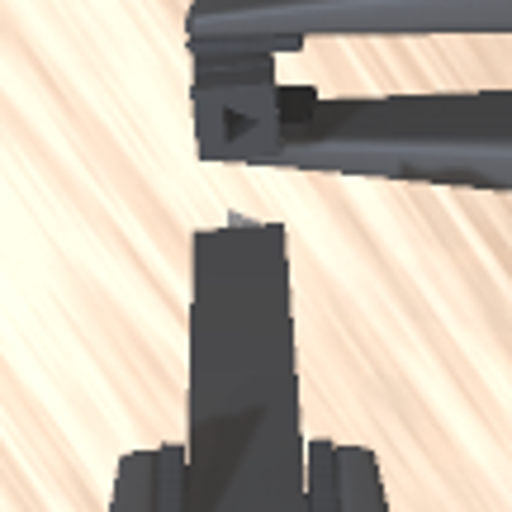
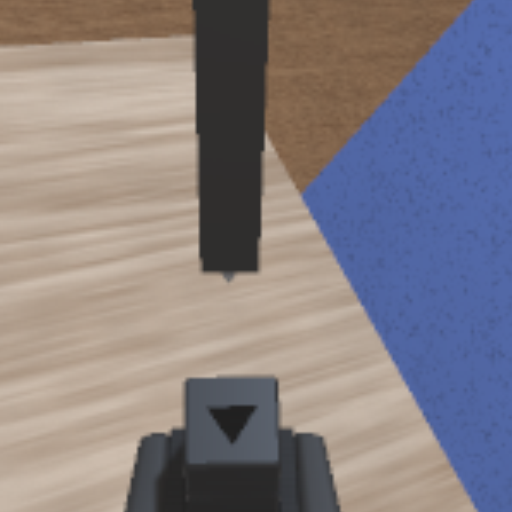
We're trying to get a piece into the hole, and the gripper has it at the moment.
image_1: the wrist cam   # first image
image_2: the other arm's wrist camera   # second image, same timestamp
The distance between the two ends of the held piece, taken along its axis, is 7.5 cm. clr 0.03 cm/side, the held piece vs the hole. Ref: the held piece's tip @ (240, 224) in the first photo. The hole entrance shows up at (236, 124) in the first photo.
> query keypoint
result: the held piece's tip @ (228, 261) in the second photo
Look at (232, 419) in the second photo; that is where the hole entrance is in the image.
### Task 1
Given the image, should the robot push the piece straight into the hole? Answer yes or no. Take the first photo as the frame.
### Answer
Yes. It's lined up and straight, so slide it straight in.

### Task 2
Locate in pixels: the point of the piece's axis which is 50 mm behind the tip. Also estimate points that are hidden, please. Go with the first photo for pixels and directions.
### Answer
(247, 477)

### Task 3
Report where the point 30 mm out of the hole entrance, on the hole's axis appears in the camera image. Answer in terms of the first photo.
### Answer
(239, 230)

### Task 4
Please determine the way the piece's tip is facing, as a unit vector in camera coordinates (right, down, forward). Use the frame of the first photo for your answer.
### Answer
[0.00, -0.50, 0.87]

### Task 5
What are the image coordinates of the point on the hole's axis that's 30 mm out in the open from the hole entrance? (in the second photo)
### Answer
(231, 246)

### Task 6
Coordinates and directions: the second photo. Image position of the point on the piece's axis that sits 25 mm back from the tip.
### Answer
(229, 47)

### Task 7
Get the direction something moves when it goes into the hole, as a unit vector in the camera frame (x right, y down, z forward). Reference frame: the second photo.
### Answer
[0.01, 0.59, 0.81]

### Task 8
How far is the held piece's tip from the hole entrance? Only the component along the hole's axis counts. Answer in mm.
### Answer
28 mm

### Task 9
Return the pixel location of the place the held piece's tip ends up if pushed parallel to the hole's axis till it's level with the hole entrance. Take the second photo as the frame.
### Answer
(229, 420)

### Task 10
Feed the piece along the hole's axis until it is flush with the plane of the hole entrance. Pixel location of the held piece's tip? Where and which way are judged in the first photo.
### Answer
(237, 126)
